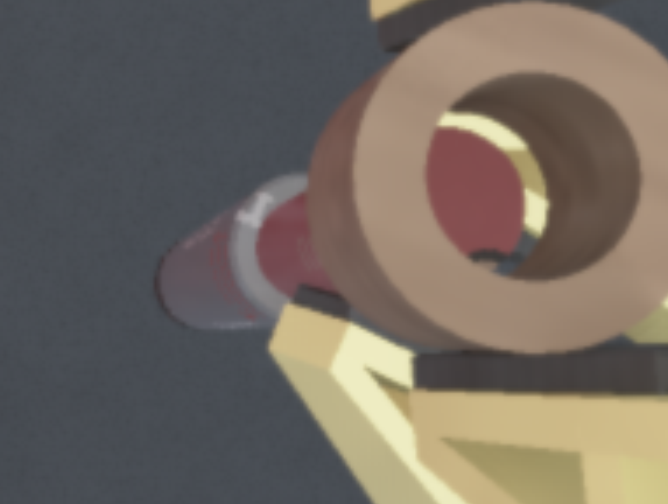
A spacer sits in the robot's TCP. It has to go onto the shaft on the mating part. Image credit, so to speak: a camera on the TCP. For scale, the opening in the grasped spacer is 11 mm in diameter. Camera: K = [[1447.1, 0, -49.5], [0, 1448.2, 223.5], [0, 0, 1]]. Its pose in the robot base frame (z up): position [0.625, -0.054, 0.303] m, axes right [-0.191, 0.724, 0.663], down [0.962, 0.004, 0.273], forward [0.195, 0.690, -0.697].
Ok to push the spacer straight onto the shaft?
Yes. It's lined up and straight, so slide it straight on.

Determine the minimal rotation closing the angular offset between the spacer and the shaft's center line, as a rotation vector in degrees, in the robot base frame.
[0, 0, 0]

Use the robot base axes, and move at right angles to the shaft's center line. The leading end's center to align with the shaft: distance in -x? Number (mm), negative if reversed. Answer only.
0

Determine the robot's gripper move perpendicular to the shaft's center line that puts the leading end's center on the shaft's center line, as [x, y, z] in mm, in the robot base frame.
[0.0, 0.0, 0.0]
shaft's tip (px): [445, 204]
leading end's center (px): [455, 201]
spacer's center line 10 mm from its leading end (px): [506, 184]
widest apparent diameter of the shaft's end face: 162 px
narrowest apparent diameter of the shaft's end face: 157 px
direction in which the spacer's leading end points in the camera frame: [0.06, 0.08, 1.00]
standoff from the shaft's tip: 2 mm
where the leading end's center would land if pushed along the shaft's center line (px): [445, 204]
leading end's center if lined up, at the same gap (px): [455, 201]
